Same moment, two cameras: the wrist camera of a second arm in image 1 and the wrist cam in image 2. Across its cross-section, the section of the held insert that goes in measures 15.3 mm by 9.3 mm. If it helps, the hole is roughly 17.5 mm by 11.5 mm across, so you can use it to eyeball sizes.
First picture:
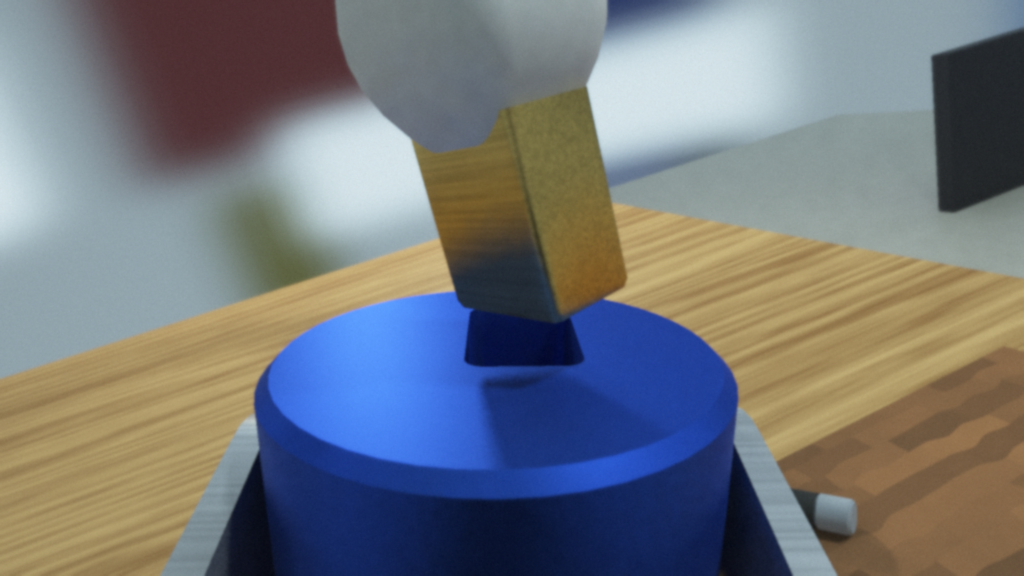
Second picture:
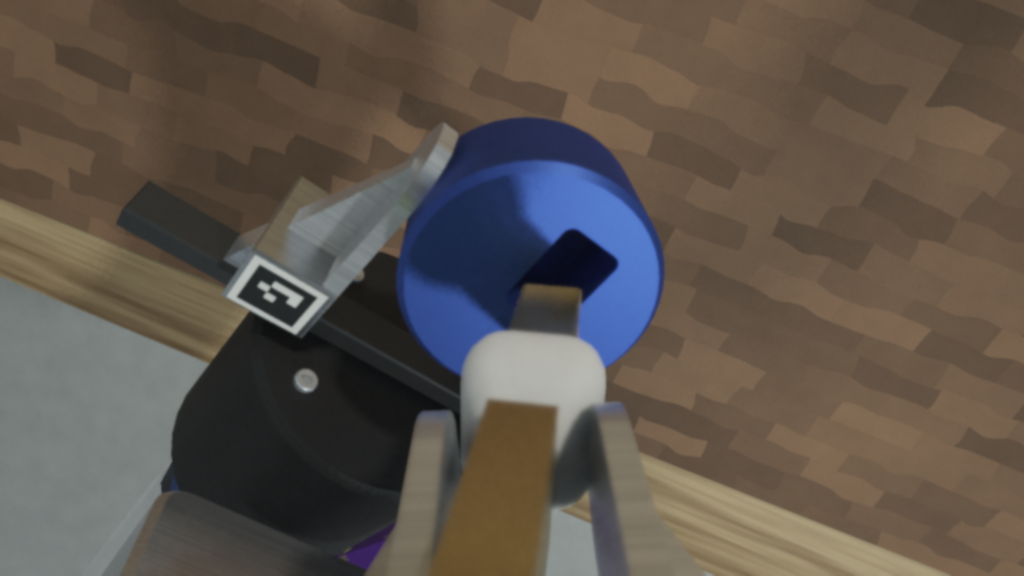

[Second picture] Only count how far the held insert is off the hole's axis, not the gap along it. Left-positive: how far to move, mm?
-3 mm
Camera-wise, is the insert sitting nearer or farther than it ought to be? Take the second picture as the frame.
farther
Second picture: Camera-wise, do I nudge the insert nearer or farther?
nearer
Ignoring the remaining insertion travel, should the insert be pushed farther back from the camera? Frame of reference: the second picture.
No.
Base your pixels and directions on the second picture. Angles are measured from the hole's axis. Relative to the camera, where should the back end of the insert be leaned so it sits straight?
Away from the camera
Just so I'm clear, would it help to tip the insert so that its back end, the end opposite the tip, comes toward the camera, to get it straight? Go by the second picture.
No
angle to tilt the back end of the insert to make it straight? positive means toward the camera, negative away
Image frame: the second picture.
-11°
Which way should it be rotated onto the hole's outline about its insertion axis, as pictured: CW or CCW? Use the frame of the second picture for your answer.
CW
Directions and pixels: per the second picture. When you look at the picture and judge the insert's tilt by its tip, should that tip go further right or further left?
The tip should go further left.
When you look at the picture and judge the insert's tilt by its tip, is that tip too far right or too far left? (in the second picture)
The tip is too far right.
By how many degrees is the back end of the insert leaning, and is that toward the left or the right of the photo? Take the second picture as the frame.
9°, toward the left.
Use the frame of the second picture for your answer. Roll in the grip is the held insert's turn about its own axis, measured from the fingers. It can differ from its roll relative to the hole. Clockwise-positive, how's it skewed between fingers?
+4°
